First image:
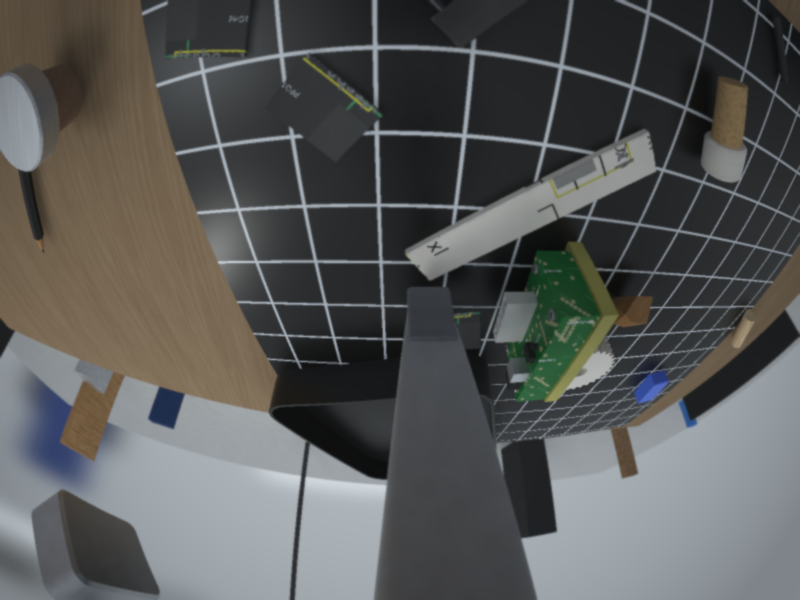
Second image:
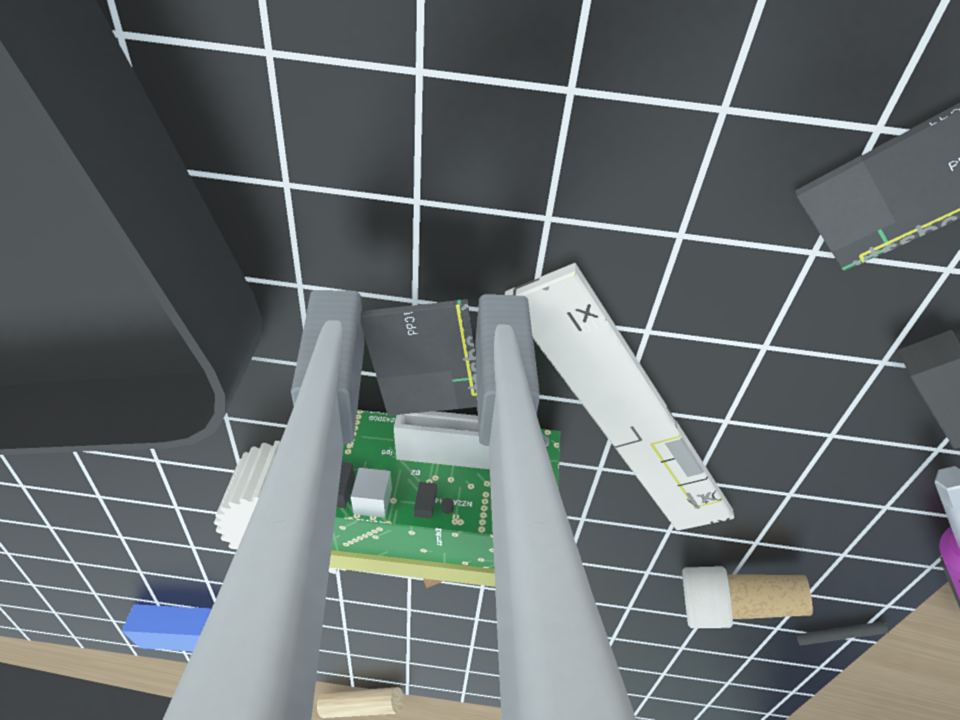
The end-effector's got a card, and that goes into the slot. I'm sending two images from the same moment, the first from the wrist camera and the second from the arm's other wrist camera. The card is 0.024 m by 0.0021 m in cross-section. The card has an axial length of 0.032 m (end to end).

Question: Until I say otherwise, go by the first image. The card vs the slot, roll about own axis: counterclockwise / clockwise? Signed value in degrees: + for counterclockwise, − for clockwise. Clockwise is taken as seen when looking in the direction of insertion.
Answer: 8

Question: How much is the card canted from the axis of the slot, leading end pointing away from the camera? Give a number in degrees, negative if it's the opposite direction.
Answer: -9

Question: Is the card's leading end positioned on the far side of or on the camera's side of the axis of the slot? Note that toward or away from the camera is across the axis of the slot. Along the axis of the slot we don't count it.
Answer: far side

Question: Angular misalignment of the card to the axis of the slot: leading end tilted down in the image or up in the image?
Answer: up

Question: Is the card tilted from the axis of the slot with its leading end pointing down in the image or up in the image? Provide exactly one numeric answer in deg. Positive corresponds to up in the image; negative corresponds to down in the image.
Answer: 3

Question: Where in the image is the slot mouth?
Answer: (499,318)

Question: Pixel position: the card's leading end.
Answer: (480,329)

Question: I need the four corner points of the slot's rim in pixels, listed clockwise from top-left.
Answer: (504,298), (505,303), (495,337), (494,332)

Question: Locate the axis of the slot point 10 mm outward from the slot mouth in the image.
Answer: (478,319)

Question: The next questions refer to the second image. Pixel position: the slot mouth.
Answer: (450,423)

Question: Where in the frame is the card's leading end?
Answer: (436,408)

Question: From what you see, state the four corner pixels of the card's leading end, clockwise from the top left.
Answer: (388,410), (483,400), (484,406), (388,416)

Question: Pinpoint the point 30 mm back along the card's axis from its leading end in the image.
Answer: (414,314)

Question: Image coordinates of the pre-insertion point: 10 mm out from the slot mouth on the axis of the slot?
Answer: (450,397)

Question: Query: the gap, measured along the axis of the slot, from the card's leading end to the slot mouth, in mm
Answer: 9.0 mm

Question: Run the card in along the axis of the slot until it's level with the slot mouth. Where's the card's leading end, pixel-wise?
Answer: (436,431)

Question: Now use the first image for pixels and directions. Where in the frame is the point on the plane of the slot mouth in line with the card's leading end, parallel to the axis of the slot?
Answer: (499,328)
